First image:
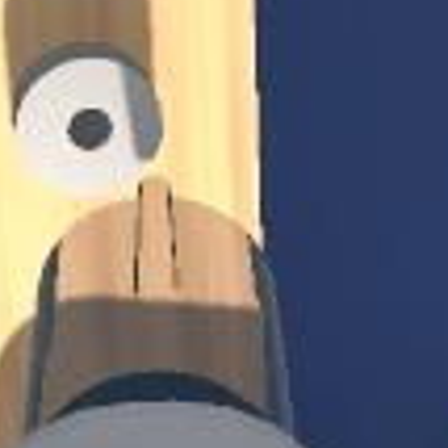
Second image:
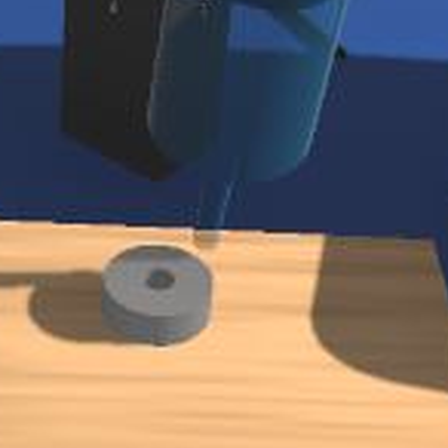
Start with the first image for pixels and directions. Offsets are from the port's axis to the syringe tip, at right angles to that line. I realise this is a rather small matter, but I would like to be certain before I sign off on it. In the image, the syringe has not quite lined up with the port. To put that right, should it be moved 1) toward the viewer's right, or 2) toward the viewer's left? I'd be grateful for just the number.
2
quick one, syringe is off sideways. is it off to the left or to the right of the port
to the right
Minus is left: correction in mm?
-4 mm
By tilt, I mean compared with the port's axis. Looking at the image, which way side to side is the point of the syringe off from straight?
Right
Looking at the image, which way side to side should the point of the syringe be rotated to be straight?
Left
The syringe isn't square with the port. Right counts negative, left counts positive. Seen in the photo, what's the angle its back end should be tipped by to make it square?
-10°
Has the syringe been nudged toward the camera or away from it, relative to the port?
Away from it
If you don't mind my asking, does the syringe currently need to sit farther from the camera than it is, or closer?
closer
